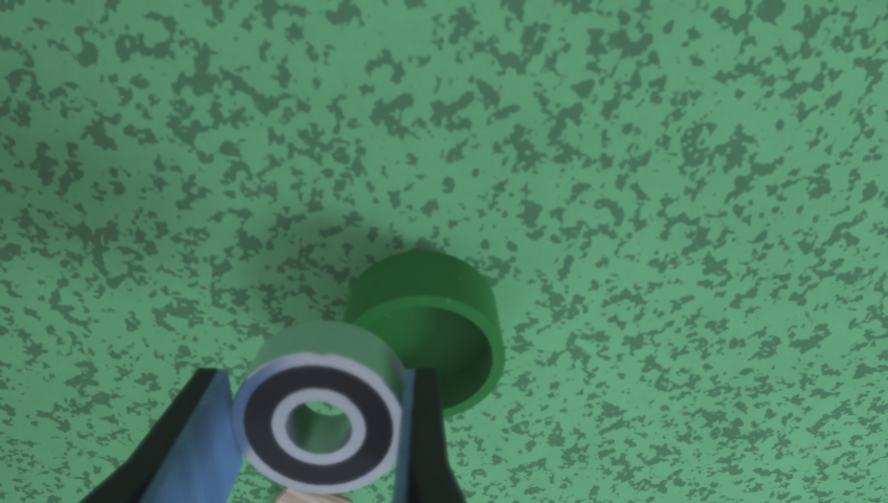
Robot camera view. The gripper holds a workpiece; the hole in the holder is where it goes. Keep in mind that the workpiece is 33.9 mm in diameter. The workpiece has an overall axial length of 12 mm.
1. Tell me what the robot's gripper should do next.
Tilt the workpiece's tail end 3° to the right and 9° away from the viewer, pivoting on its leading end. Move the workpiece 20.4 mm to the right and 7.2 mm away from the viewer. Then slide it straight in.
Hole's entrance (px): (421,362)
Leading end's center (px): (329,390)
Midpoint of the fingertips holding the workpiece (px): (321,416)
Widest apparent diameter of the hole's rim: 142 px
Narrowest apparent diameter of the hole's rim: 106 px
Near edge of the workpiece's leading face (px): (332,320)
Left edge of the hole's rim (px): (350,359)
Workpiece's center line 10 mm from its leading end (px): (320,421)
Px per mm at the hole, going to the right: 4.1
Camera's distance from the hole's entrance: 15.2 cm
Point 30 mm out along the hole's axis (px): (423,465)
